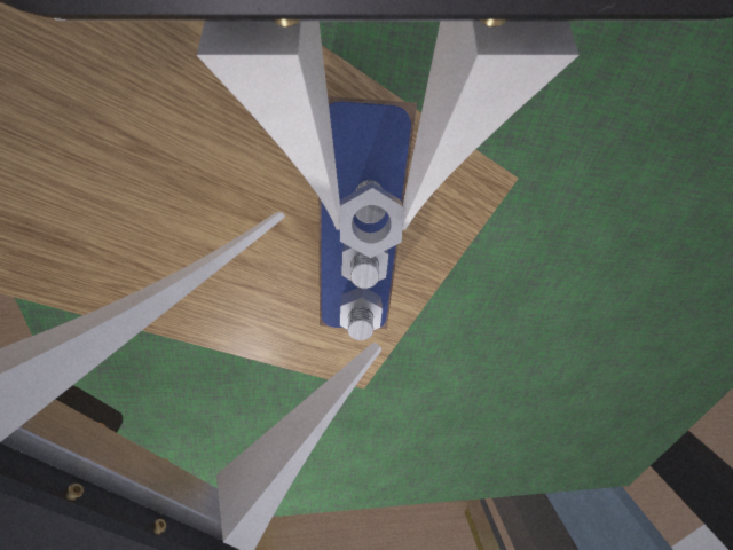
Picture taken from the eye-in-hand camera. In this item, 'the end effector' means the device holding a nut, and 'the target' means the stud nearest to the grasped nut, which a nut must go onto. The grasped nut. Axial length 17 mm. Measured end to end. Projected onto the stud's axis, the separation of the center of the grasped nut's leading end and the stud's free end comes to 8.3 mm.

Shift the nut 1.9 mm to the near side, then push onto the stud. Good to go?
Not yet. Swing the nut's tail end 2° to the far side, pivoting on its leading end. Then make that move, and slide it straight on.
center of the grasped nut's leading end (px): [370, 215]
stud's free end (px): [370, 208]
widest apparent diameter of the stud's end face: 31 px
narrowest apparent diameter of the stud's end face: 30 px
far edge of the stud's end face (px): [371, 223]
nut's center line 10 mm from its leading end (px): [371, 220]
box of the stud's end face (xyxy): [354, 192, 385, 223]
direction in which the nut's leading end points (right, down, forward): [0.00, -0.44, 0.90]
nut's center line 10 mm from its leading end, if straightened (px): [371, 221]
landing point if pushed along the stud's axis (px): [370, 211]
